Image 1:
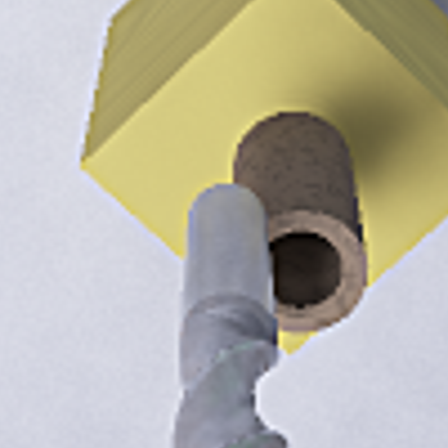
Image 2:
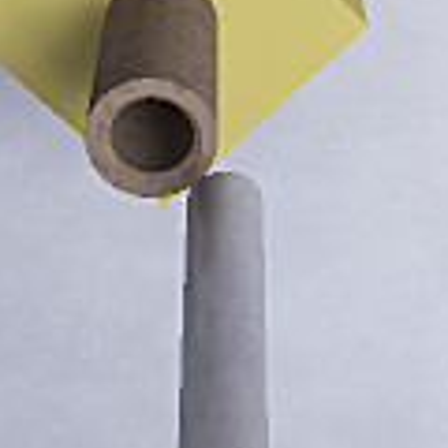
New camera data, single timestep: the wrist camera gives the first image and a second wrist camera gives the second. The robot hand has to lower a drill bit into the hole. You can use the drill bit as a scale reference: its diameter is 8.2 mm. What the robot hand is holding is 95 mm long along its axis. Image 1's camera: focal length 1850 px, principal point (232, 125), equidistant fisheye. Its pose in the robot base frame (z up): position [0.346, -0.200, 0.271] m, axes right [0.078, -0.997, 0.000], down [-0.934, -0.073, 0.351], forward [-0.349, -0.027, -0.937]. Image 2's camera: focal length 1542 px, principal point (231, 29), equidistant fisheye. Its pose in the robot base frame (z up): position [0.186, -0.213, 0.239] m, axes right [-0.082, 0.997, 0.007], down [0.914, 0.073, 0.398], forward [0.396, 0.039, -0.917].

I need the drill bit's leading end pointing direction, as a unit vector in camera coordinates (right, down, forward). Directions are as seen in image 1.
[-0.01, -0.19, 0.98]
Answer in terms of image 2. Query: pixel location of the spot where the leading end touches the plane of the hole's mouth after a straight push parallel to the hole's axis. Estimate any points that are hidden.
(225, 192)
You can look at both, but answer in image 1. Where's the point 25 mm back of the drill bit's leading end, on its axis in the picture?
(227, 284)
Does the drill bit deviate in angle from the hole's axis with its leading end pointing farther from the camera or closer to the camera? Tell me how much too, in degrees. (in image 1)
10° farther
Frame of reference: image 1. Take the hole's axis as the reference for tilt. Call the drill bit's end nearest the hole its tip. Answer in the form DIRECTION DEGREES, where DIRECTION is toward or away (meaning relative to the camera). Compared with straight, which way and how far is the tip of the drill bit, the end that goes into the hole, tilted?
away 10
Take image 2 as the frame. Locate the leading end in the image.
(225, 195)
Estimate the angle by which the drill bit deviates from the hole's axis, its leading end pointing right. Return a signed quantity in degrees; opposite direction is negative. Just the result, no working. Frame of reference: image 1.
-1
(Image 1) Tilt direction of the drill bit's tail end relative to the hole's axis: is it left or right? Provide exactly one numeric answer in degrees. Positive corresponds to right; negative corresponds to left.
1
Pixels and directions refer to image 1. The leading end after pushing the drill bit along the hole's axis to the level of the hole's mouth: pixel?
(226, 216)
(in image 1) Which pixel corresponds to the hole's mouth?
(301, 273)
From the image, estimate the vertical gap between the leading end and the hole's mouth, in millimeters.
0.7
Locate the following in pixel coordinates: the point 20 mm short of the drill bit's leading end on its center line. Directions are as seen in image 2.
(224, 323)
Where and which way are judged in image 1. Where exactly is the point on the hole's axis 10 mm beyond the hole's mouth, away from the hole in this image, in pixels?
(304, 314)
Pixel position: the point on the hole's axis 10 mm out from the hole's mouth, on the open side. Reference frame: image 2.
(147, 185)
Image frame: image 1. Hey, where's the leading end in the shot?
(226, 219)
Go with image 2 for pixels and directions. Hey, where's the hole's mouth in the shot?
(151, 139)
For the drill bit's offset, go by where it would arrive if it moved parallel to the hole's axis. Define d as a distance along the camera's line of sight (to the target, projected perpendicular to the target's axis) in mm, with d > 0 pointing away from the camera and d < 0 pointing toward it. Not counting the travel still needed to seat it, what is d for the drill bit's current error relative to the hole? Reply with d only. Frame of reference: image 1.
-6.9
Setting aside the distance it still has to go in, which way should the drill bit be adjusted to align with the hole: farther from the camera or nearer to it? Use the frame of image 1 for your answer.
Farther
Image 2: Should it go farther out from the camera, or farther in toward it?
Farther in toward the camera, 6.2 mm.
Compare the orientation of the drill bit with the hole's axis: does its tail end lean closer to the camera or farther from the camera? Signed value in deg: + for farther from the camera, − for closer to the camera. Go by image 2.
10
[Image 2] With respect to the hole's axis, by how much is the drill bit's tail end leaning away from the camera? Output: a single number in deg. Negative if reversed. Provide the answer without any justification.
10
